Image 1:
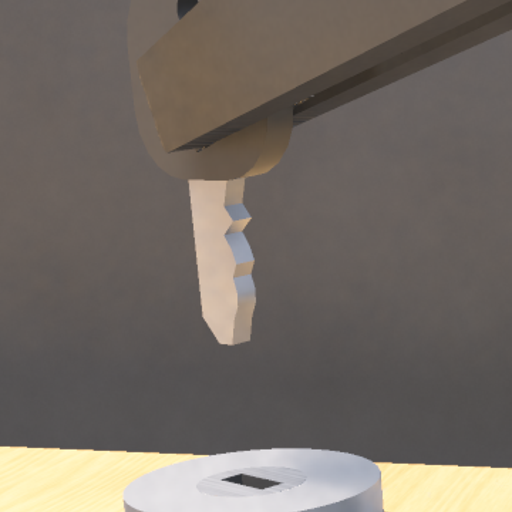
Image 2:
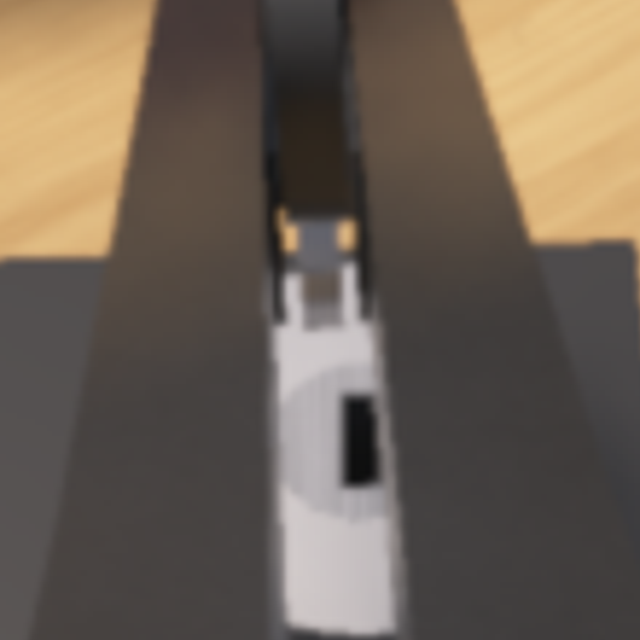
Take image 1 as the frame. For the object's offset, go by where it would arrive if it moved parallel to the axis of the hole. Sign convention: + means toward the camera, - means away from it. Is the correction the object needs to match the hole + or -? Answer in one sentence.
The correction is -.
